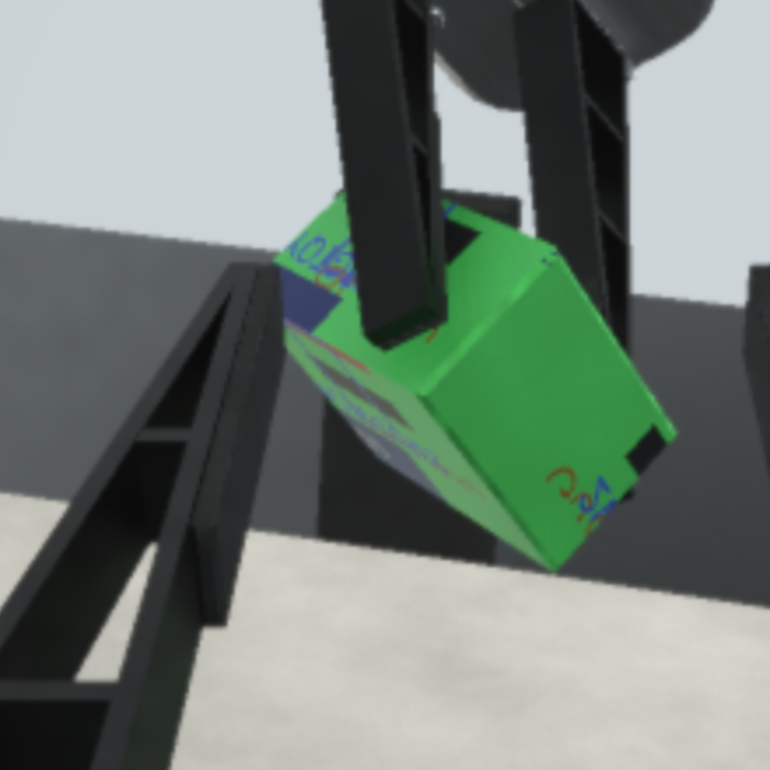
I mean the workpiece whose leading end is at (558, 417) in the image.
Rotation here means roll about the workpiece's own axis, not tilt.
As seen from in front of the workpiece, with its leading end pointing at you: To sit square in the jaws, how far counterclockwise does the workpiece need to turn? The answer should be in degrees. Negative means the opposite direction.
+9
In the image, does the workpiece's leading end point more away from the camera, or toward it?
toward
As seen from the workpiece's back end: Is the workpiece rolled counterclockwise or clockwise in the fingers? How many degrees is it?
9° counterclockwise
